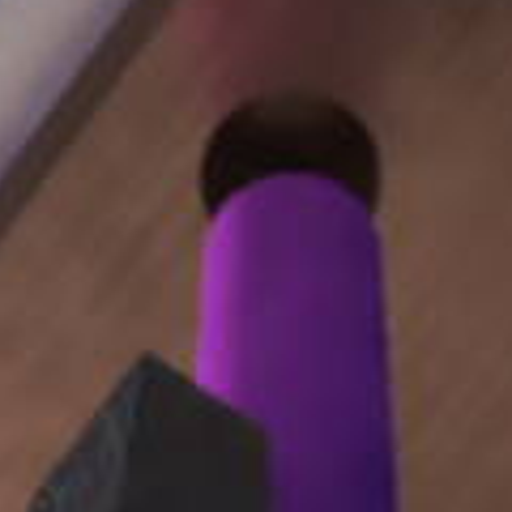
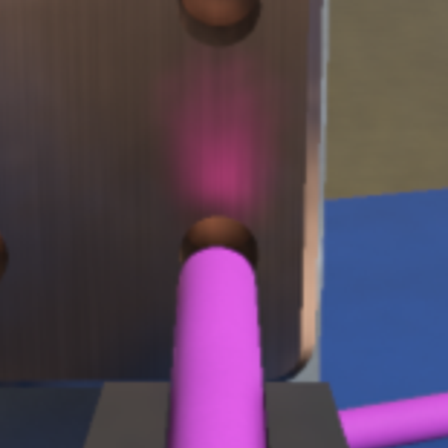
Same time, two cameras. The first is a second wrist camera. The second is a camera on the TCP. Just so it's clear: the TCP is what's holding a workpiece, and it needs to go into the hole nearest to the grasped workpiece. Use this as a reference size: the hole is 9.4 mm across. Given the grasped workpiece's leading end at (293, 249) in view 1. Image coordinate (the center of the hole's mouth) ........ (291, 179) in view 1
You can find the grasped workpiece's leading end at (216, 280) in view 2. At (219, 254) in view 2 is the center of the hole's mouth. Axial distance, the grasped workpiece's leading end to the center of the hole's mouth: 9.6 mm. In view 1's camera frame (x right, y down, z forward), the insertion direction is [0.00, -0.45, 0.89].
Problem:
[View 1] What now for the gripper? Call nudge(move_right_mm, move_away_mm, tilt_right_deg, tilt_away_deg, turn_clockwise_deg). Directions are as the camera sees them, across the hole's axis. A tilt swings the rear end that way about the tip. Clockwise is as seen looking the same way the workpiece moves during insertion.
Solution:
nudge(-0.1, -0.3, 0, 0, 0)
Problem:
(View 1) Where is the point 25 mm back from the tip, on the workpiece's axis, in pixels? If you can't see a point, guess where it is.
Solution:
(292, 458)
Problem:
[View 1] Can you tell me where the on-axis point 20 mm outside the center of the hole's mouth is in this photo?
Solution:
(290, 324)
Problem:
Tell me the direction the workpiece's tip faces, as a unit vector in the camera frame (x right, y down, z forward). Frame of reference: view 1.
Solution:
[0.00, -0.45, 0.89]
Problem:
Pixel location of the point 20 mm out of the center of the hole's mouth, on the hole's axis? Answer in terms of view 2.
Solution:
(219, 315)
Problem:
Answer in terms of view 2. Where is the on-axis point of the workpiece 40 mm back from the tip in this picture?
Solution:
(216, 436)
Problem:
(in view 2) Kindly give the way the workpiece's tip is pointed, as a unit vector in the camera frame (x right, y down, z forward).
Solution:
[0.00, -0.45, 0.89]
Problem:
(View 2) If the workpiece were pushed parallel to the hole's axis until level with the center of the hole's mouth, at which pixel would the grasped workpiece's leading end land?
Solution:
(216, 253)
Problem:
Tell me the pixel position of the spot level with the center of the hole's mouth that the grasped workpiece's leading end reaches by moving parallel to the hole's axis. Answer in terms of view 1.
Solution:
(294, 184)
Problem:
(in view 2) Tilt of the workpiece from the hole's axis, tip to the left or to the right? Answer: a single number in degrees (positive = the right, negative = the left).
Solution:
0
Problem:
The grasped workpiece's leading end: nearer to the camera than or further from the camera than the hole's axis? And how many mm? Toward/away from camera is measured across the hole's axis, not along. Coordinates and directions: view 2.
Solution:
0 mm
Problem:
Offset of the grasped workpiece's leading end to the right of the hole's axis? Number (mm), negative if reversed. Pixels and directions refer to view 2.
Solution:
0
